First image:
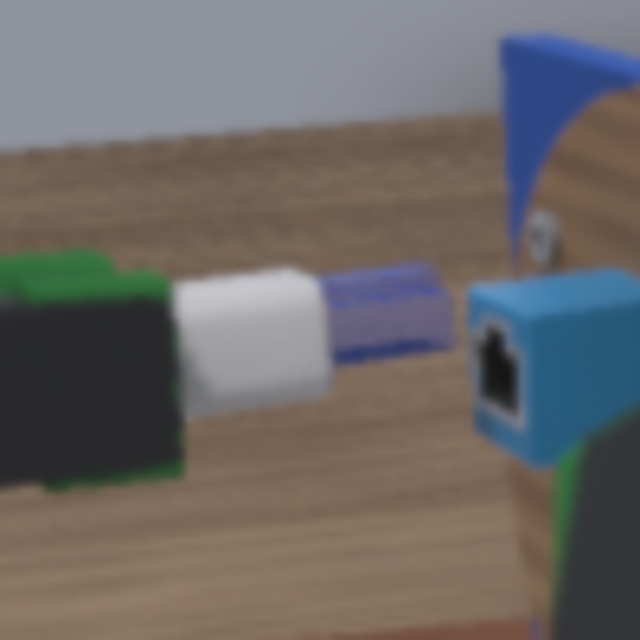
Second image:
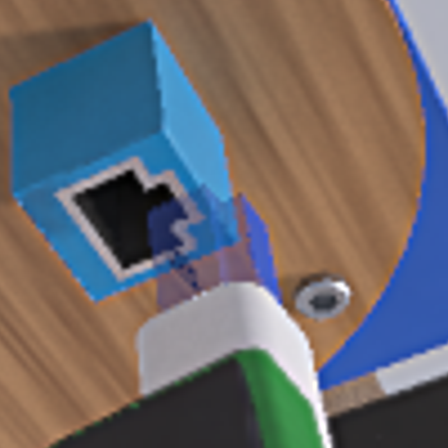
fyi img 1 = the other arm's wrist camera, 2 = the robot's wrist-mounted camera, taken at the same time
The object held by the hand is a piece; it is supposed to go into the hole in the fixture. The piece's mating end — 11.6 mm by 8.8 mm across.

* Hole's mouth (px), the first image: [498, 377]
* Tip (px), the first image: [436, 314]
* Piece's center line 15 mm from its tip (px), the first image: [310, 332]
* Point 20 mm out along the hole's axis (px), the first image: [332, 402]
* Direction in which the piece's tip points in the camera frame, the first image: [0.88, -0.18, 0.44]
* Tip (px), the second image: [205, 232]
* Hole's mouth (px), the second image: [127, 220]
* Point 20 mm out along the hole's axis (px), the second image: [141, 356]
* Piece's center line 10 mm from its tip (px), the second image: [216, 302]
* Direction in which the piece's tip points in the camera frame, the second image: [0.00, -0.73, 0.68]
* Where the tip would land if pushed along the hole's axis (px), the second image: [198, 188]
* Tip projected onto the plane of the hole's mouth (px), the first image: [493, 306]

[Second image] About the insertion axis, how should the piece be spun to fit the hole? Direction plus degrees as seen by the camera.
CW 4.7°

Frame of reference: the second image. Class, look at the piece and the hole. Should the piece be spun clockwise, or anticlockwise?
clockwise

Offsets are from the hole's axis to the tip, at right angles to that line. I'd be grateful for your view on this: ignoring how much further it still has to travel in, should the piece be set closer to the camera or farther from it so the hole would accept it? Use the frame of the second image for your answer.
farther
